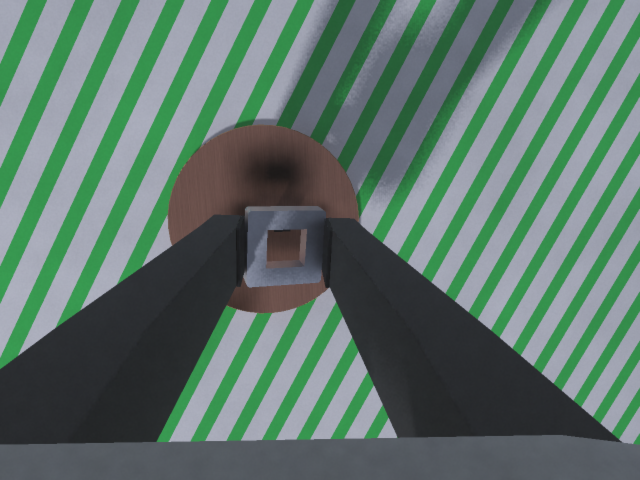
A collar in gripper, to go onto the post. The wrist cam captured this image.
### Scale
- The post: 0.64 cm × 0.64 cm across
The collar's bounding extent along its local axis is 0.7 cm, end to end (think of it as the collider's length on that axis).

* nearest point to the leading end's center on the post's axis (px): (282, 226)
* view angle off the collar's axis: 23°
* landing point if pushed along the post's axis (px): (281, 238)

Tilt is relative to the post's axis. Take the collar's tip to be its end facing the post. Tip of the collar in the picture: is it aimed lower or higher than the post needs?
higher

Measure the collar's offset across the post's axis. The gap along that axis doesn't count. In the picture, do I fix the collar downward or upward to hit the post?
Fix it upward in the picture.
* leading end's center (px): (281, 242)
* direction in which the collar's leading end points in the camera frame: [-0.32, -0.31, 0.89]
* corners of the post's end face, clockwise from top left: (273, 215), (289, 214), (290, 231), (274, 232)

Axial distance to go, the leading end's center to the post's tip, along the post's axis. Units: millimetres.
Unclear when looking along the axis: roughly 6 to 23 mm. A look from the side would help.
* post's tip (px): (281, 223)

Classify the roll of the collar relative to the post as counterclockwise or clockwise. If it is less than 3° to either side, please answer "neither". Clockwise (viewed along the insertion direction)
clockwise

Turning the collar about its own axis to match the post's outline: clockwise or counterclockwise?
counterclockwise

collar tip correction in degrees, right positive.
13

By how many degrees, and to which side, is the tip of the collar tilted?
13° to the left
